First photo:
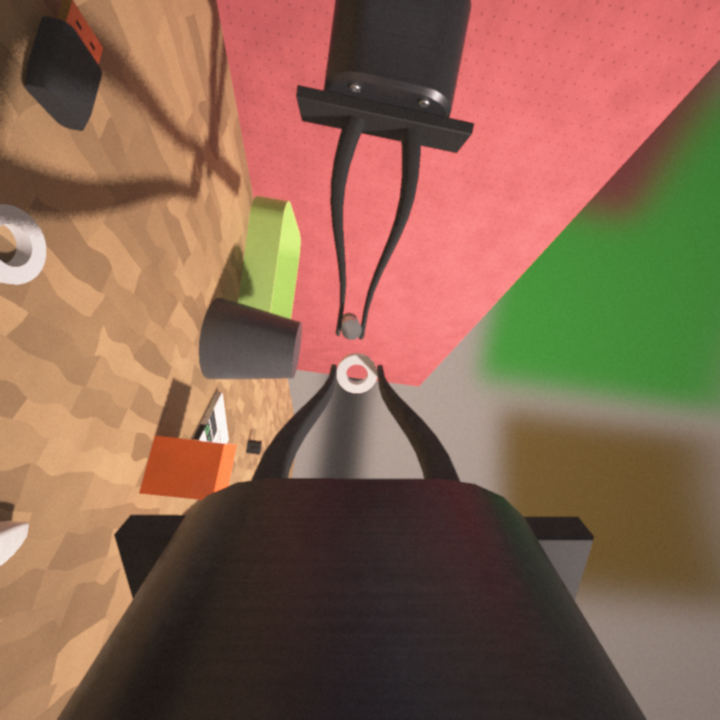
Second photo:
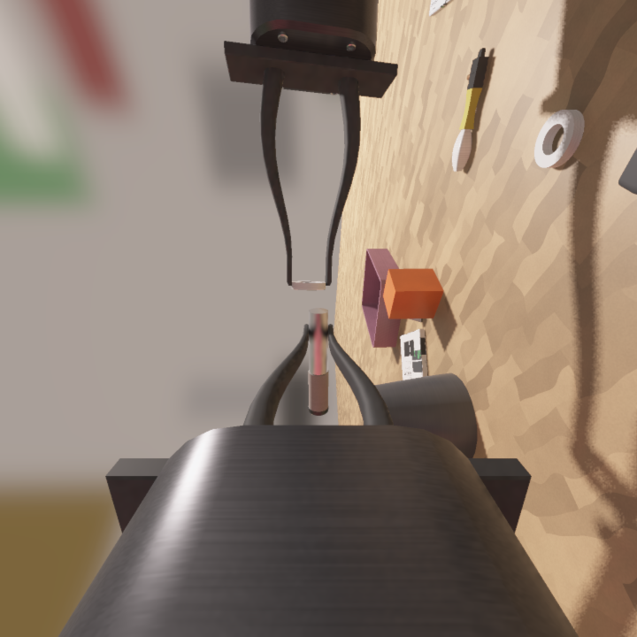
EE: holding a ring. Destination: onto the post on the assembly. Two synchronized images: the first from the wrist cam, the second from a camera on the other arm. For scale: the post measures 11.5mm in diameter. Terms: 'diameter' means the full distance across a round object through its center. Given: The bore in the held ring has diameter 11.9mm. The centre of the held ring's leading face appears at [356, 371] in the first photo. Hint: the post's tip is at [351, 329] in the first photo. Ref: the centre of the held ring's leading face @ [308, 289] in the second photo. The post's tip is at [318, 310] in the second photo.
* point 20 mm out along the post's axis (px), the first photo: [352, 333]
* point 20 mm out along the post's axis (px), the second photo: [318, 276]
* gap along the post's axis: 7.9 mm
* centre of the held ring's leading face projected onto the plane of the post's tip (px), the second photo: [308, 301]
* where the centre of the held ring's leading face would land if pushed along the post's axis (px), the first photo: [356, 368]

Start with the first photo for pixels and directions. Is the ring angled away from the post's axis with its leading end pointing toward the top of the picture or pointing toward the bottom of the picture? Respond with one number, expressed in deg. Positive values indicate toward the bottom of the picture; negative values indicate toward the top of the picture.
-8.2

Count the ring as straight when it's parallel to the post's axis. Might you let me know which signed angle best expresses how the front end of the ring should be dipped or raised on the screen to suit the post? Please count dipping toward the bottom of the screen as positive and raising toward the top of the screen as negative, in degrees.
+8.2°

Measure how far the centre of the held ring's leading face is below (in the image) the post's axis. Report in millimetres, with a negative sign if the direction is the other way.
22.2

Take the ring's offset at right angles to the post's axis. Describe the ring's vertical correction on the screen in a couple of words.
Move it up

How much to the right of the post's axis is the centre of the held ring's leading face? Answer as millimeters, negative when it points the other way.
2.8

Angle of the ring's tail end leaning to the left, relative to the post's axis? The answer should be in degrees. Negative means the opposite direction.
2.5
